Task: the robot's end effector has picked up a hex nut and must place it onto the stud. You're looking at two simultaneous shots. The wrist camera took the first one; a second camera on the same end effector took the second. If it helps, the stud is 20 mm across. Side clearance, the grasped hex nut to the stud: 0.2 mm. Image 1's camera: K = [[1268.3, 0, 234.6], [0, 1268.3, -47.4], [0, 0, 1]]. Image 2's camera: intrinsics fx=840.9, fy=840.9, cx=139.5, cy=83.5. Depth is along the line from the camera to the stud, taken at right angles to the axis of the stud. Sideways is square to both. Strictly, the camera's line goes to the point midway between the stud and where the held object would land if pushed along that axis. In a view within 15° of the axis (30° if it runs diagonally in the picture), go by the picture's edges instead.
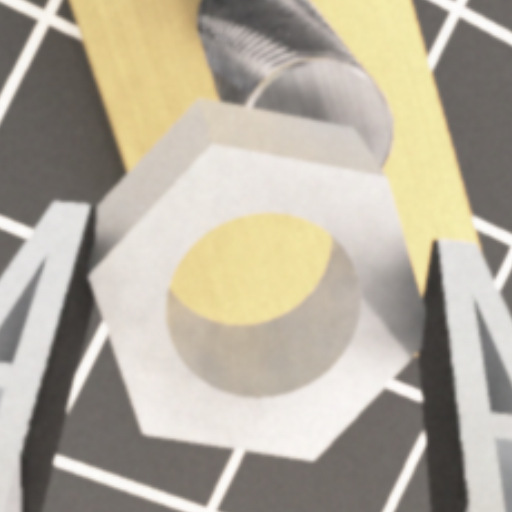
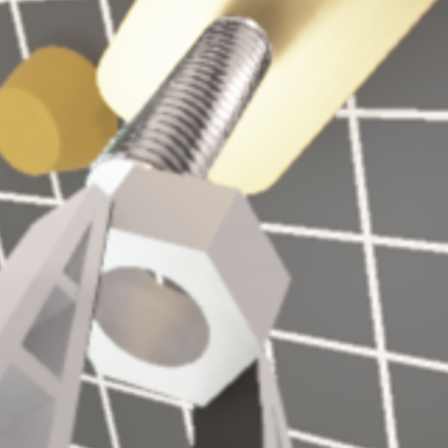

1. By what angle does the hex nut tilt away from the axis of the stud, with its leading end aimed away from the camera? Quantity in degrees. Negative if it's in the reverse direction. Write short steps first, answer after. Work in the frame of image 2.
If it were straight, the hex nut would be seen about 44° from end-on
It's seen about 44° from end-on
Its rear end leans 44 - 44 = 0°
Final answer: 0
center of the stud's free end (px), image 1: (317, 135)
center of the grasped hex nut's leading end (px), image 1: (245, 242)
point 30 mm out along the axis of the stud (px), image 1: (369, 228)
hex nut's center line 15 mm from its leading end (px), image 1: (261, 298)
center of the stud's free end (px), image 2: (130, 202)
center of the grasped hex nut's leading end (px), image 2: (185, 250)
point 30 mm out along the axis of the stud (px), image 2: (54, 311)
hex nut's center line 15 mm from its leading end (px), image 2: (152, 309)
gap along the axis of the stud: 8.4 mm
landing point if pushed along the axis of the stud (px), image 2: (201, 221)
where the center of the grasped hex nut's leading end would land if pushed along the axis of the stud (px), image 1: (236, 215)
